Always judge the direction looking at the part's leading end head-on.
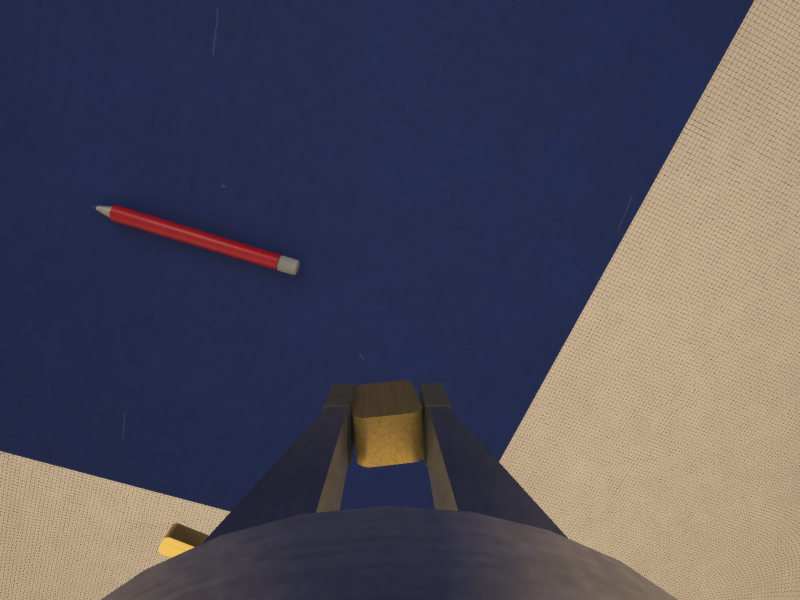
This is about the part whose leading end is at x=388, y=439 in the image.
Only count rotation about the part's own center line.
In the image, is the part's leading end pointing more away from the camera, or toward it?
away

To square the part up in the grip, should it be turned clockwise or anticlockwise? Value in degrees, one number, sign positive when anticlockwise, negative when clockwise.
+3

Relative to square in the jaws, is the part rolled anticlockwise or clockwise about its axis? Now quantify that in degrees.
clockwise, 3°
